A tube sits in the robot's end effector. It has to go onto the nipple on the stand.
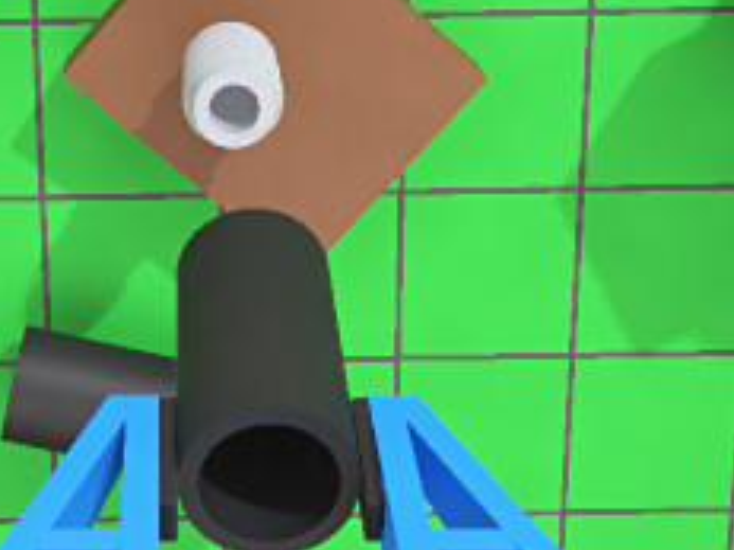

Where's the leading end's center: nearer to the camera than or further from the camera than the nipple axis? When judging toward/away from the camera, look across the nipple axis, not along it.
Further
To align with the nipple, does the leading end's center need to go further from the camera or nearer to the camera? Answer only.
Nearer
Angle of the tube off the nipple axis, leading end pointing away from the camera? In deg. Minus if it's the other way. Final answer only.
-9
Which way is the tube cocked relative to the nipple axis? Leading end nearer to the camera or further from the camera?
Nearer
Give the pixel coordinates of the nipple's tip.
(234, 109)
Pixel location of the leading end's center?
(252, 275)
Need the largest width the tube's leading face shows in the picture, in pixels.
153
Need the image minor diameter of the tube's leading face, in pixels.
133
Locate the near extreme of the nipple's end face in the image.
(229, 70)
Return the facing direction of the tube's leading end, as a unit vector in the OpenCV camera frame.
[0.00, -0.47, 0.88]
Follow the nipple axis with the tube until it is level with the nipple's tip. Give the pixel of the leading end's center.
(243, 192)
